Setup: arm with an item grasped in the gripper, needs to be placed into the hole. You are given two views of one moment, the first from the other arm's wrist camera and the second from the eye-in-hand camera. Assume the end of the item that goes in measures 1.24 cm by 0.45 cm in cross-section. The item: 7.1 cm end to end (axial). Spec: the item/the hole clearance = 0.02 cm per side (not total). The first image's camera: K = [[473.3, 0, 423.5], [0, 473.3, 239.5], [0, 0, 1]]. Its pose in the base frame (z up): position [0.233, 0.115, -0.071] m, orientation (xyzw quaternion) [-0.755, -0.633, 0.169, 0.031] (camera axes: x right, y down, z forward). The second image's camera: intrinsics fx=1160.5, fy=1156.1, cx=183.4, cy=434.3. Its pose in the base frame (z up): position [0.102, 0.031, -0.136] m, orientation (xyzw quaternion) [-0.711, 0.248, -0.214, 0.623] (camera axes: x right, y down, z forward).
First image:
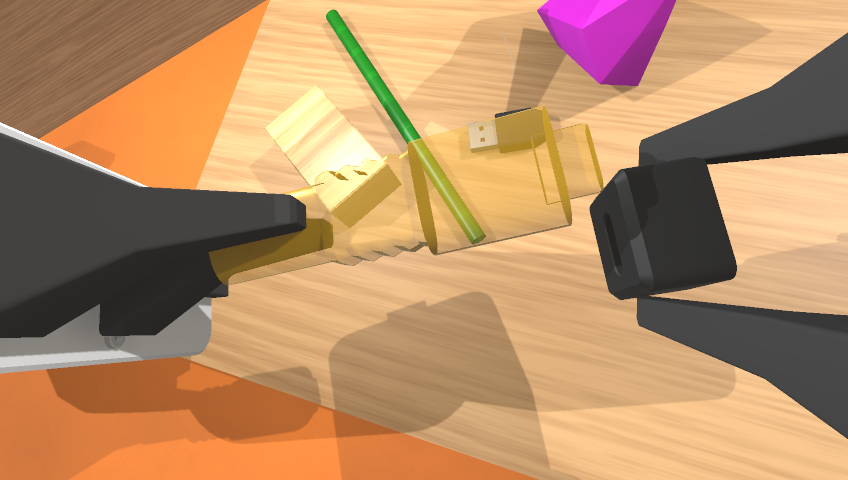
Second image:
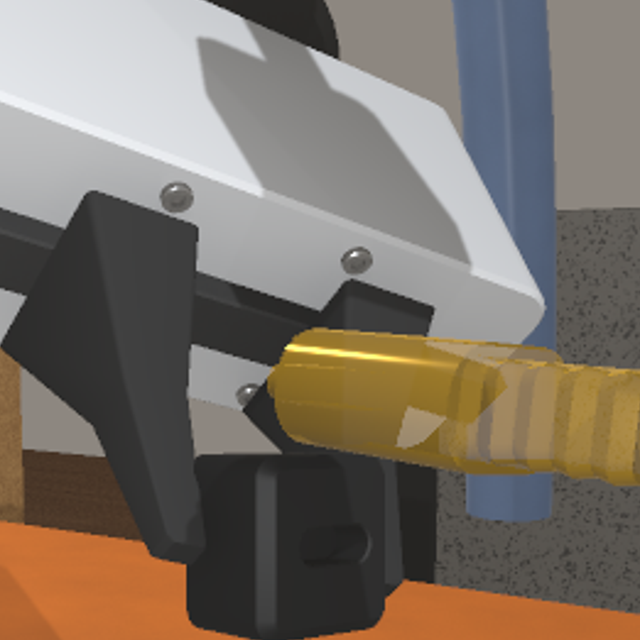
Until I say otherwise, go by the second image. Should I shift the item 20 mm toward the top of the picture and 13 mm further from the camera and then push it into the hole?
Not yet. That move goes the wrong way. Tilt the item's rear end 7° toward the top of the picture, pivoting on its tip. Shift the item 20 mm toward the bottom of the picture and 13 mm further from the camera. Then guide it straight in.
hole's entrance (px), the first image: (612, 243)
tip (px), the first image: (594, 156)
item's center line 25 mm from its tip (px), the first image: (450, 192)
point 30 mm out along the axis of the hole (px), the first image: (467, 268)
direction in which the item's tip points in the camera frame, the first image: [0.96, -0.22, -0.19]
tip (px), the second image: (302, 383)
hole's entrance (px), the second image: (336, 545)
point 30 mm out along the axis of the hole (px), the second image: (529, 566)
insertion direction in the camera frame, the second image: [-0.62, 0.00, 0.79]
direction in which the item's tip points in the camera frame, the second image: [-0.63, -0.13, 0.77]
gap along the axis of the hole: 6 mm
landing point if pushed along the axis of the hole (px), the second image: (268, 384)
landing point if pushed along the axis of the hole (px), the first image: (630, 150)

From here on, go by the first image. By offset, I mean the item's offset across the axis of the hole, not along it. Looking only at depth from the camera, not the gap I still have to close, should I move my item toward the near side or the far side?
Toward the far side.
